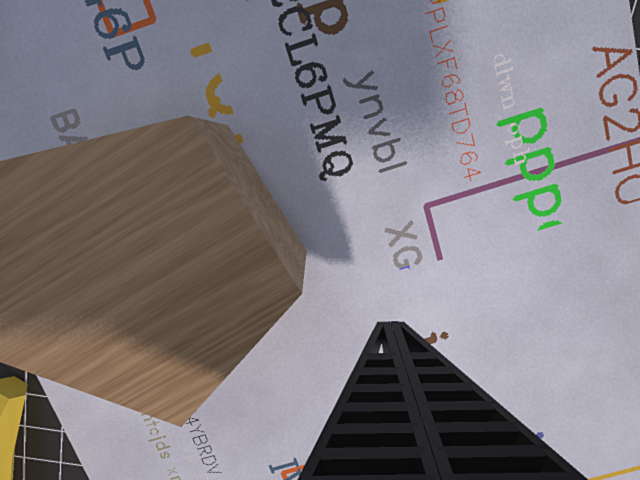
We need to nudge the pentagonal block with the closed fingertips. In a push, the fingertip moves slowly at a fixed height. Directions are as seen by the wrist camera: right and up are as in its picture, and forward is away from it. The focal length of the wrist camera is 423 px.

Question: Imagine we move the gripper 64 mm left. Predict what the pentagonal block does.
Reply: It slides, and turns clockwise by about 35° (seen from above).

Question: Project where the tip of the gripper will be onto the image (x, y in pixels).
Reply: (153, 329)

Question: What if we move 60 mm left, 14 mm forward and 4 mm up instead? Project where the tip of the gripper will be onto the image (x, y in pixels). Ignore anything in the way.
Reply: (184, 307)

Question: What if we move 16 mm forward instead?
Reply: (380, 318)
